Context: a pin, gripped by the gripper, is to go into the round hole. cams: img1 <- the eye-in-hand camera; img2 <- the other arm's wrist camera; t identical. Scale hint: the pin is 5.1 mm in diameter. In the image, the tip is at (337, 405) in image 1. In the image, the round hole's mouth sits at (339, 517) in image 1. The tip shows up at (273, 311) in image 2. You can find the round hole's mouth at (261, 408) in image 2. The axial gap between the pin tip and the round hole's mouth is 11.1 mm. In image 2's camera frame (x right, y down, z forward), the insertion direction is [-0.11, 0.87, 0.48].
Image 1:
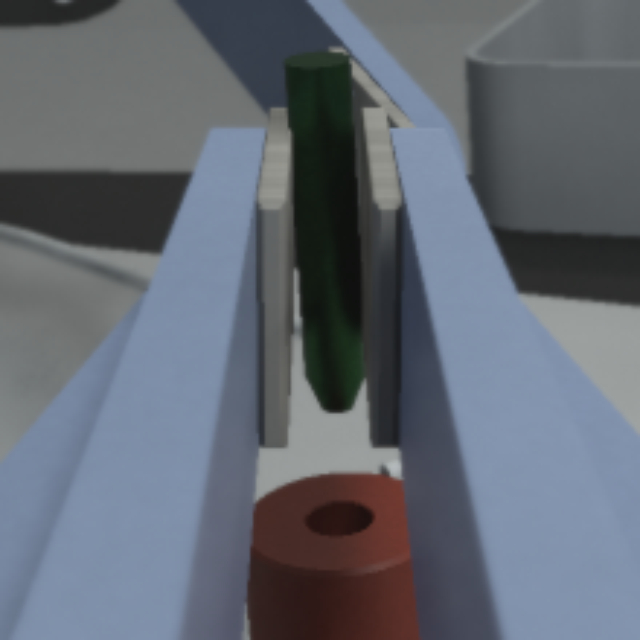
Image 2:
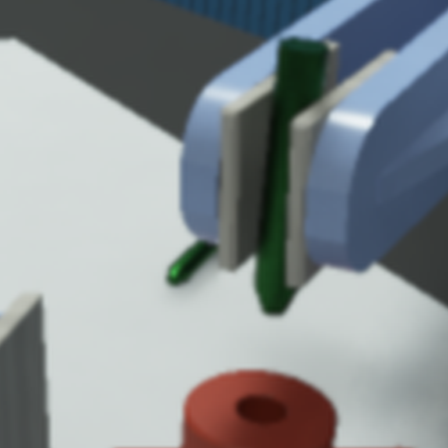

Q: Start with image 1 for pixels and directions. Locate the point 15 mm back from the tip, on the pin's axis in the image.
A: (327, 233)
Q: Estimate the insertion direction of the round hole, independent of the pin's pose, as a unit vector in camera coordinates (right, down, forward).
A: [0.07, 0.97, 0.23]
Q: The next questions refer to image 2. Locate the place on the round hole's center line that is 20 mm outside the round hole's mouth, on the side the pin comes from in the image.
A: (279, 244)
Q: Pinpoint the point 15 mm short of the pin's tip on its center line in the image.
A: (288, 179)
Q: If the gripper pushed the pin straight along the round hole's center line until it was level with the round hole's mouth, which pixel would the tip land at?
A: (263, 399)
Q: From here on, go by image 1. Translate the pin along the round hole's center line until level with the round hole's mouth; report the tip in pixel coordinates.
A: (346, 528)
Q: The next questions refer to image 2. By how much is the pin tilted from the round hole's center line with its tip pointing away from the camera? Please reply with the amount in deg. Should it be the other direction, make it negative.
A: -3
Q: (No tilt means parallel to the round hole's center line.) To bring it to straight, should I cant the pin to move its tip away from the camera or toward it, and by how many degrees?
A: Tip away from the camera, 3°
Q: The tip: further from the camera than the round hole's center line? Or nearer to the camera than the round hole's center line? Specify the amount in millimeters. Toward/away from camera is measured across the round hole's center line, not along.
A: 1.9 mm further
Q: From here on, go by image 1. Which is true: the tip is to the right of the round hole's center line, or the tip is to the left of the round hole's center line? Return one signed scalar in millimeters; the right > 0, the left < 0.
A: 0.5
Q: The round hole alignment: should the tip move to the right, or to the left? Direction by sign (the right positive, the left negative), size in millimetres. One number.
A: -0.5
